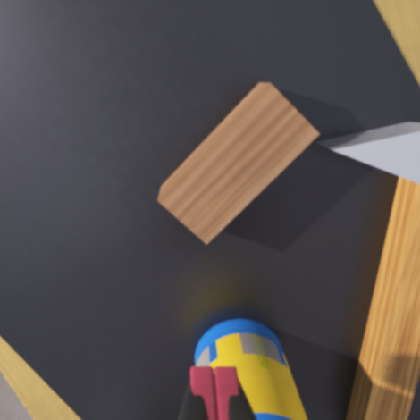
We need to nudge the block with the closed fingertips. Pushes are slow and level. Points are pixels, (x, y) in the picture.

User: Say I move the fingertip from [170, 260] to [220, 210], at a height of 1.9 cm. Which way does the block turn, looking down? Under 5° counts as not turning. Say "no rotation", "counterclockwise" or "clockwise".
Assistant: counterclockwise
